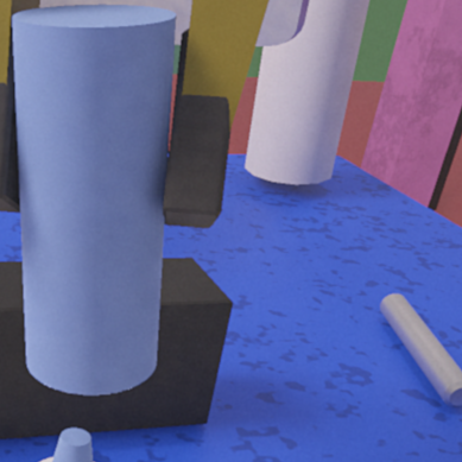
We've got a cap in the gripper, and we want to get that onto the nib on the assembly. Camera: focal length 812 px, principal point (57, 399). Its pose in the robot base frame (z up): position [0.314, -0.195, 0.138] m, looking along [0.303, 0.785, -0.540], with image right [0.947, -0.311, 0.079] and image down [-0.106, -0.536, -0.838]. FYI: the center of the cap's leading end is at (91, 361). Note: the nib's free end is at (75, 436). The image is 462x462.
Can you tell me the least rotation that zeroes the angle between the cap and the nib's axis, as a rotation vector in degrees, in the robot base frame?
[2, 5, 0]
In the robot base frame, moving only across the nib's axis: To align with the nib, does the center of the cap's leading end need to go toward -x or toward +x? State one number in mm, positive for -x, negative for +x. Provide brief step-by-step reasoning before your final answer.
Move to the right ≈ -1.0 mm, along [0.92, -0.40, 0.00]
Move further from the camera ≈ -1.6 mm, along [0.40, 0.92, 0.00]
x: -1.0 × 0.92 + -1.6 × 0.4 = -1.6 mm
So: 1.6
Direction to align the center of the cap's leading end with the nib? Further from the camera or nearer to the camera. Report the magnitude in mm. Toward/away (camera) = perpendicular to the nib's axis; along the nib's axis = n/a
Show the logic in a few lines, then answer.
Lower end at (91, 361), nib at (75, 436)
Gap along the axis ≈ 12.9 mm
Pushed straight on, it lands at (83, 431)
Its miss has a component of 5.8 px further from the camera
Scale that way ≈ 3.66 px/mm
Offset = 5.8 / 3.66 = 1.6 mm
So: Nearer, 1.6 mm
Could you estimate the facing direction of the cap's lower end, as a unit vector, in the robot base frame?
[0.09, -0.03, -1.00]
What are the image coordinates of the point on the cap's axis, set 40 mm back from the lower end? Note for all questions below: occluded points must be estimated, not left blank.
(93, 78)
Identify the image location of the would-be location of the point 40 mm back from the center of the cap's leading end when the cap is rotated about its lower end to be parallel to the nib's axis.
(124, 79)
